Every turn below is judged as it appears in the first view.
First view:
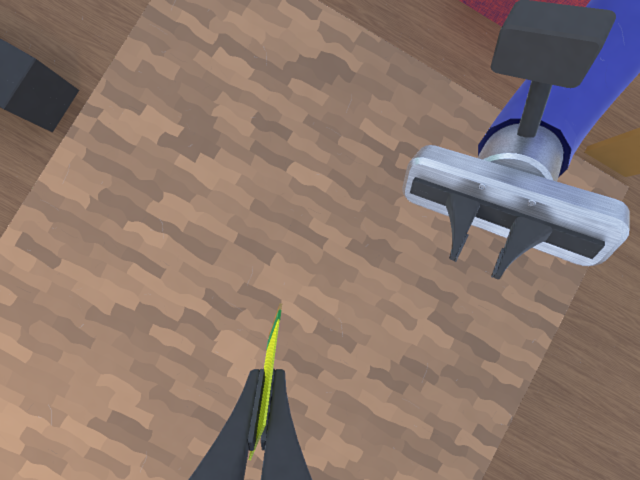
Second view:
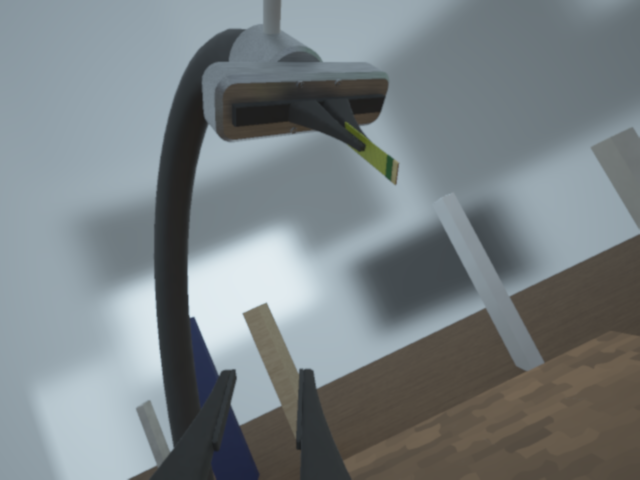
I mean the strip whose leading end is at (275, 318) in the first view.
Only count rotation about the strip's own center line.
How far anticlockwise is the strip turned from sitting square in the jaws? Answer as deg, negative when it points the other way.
-19
